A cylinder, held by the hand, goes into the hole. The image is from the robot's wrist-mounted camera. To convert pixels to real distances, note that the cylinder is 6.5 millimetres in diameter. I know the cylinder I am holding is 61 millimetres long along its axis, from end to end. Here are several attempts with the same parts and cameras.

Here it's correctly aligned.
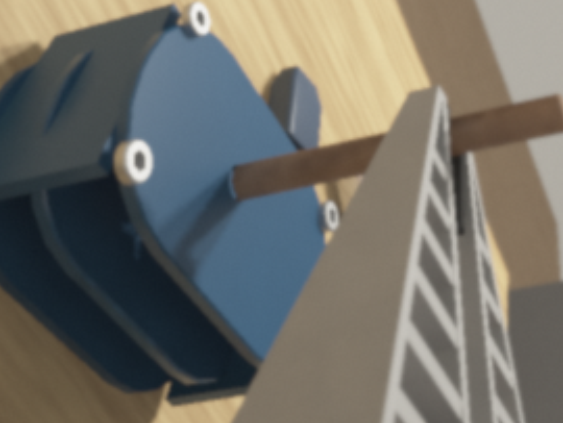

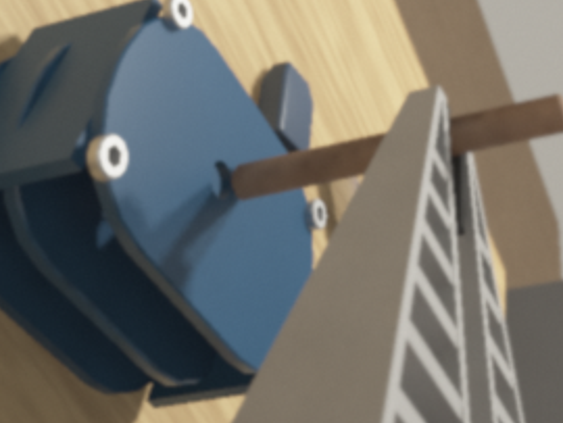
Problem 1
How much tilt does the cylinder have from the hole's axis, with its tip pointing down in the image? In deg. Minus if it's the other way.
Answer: 0
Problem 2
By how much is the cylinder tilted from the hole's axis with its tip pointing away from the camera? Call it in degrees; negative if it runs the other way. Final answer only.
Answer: 0
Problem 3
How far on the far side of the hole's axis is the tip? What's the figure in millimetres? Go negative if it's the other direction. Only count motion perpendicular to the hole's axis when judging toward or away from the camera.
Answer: 4
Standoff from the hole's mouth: 1 mm

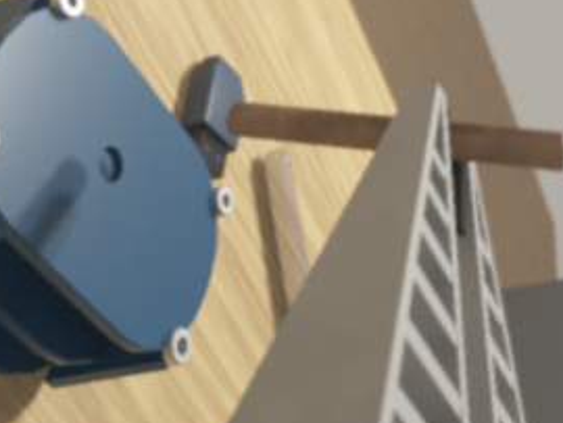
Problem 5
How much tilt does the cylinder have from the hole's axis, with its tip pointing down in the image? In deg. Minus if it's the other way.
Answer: -17
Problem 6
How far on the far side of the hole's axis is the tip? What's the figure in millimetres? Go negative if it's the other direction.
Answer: 6
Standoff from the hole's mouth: 23 mm

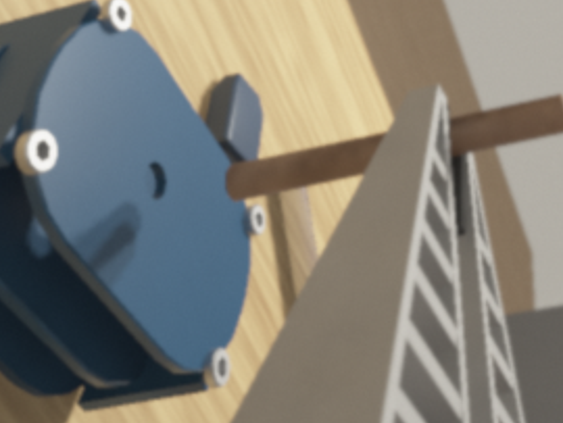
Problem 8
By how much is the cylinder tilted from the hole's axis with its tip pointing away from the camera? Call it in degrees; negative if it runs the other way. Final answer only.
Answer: -3
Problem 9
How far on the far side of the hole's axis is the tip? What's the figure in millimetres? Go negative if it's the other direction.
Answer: 1
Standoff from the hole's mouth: 14 mm

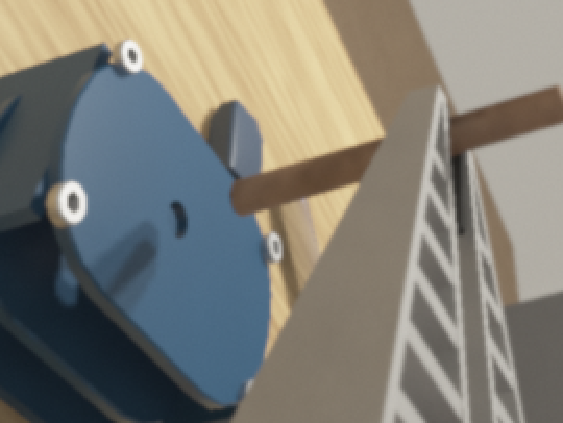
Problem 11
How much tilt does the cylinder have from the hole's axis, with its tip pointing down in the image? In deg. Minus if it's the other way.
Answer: 0
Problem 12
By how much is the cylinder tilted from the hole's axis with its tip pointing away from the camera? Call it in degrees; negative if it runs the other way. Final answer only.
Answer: 0
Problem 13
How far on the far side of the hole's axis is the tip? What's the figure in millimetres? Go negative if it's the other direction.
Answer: -1
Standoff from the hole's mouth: 13 mm

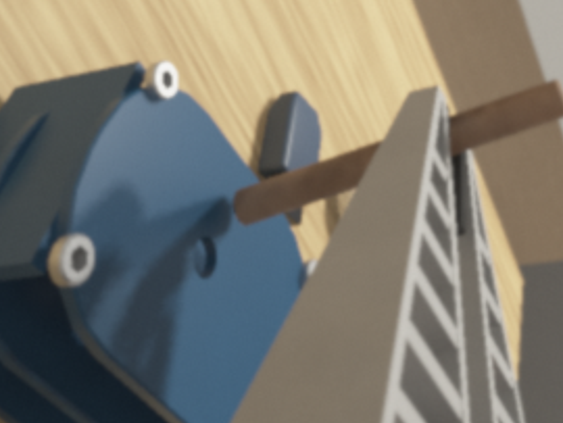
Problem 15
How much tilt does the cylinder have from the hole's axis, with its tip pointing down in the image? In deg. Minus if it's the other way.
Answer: 10
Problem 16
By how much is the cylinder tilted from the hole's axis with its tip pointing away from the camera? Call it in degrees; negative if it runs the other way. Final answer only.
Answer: -5
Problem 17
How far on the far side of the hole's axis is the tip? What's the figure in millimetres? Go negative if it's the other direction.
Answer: 7
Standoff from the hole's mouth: 3 mm
